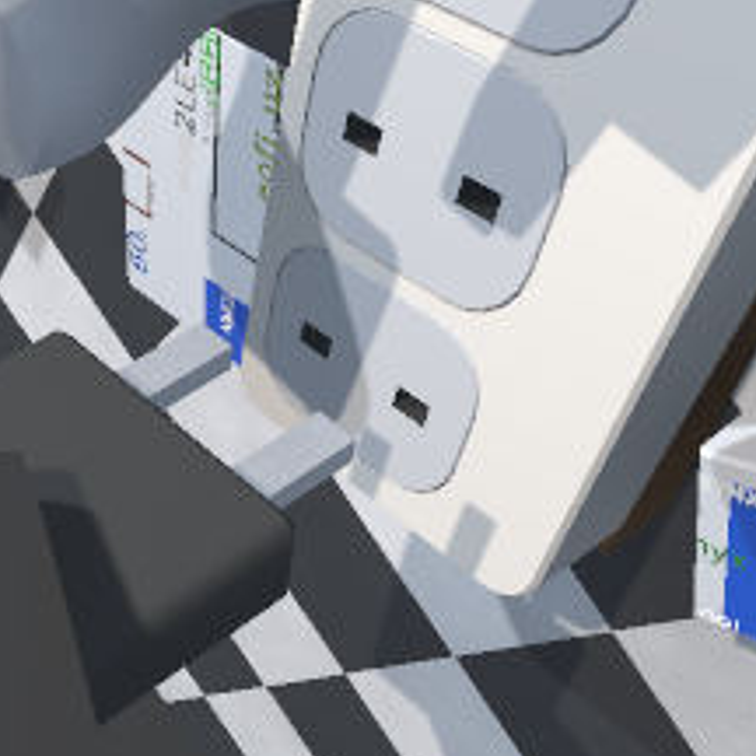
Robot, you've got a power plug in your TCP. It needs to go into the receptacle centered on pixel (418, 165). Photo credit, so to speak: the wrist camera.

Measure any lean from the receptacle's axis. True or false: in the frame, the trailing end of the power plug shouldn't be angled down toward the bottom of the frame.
True
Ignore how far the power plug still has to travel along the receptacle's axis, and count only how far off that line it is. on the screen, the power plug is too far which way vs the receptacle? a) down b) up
a
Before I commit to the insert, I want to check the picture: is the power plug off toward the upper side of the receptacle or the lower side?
It's off toward the lower side in the picture.
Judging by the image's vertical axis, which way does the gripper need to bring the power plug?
Up
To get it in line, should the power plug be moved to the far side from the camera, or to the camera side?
To the far side from the camera, 6.8 mm.
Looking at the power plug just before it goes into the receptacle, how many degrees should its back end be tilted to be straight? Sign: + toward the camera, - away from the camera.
+4°
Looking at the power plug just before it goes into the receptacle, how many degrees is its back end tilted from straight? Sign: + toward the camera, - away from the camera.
-4°
